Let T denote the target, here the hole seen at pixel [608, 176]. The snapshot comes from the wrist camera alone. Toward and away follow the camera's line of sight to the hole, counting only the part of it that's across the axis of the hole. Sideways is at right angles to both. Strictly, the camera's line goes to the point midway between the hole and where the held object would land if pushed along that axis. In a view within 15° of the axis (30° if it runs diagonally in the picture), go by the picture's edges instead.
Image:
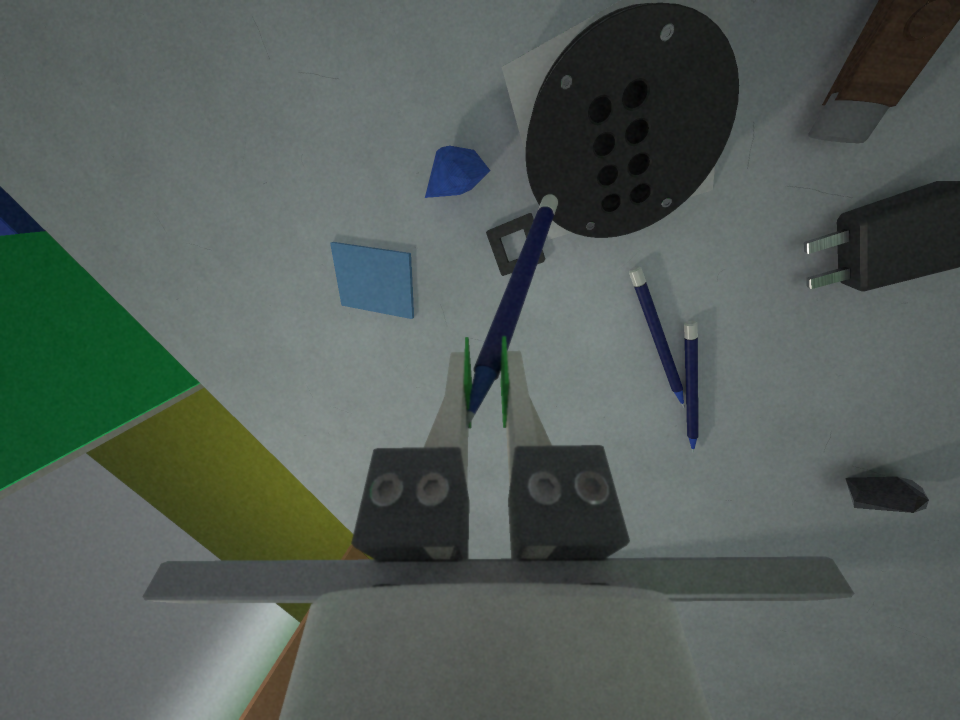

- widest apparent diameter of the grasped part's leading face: 12 px
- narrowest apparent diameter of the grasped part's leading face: 12 px
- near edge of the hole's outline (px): (607, 166)
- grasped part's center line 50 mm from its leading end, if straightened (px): (547, 255)
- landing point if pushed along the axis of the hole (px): (550, 180)

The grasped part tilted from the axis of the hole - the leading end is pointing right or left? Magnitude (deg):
right, 10 degrees
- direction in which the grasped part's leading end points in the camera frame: [0.31, -0.77, 0.55]
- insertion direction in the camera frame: [0.16, -0.74, 0.65]

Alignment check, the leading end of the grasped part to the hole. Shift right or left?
right

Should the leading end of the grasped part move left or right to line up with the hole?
right
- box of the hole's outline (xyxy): [598, 166, 618, 186]
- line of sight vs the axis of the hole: 20 degrees
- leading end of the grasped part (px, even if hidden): (550, 201)

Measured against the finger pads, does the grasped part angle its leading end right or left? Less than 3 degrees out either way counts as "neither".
right

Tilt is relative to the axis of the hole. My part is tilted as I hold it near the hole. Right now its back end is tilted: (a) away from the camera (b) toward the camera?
a

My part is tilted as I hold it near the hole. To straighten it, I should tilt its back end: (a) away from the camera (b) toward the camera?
b
